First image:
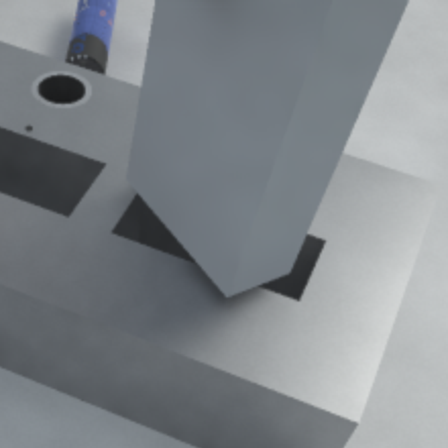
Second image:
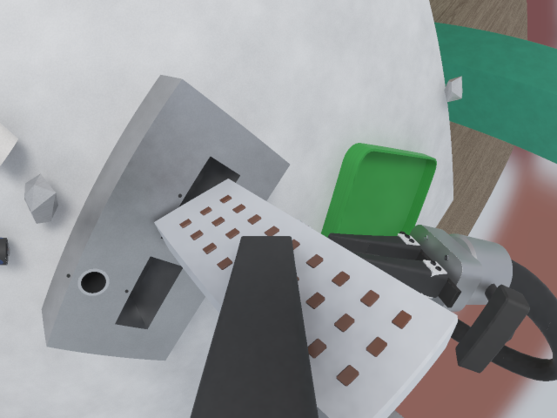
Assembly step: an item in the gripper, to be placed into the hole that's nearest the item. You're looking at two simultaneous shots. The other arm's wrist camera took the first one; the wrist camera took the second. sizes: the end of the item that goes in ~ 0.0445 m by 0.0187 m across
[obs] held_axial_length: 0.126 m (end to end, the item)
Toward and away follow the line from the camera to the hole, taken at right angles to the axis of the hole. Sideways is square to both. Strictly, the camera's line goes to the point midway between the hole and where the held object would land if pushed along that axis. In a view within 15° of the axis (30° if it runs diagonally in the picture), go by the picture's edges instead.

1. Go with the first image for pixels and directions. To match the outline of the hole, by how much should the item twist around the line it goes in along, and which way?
Anticlockwise, 34.6°.
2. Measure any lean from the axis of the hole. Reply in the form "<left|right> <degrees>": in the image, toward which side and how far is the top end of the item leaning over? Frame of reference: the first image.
right 2.9
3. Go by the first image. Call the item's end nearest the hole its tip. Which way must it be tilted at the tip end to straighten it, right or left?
right
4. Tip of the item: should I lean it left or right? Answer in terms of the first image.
Right.
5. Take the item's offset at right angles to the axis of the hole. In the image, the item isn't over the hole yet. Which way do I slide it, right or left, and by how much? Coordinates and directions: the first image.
Right, 4.1 mm
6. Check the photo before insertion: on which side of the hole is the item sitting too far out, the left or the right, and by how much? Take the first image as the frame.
The left, 4.1 mm
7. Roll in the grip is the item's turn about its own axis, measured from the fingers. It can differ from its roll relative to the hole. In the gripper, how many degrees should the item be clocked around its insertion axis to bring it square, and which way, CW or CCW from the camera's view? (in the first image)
11.9° CW
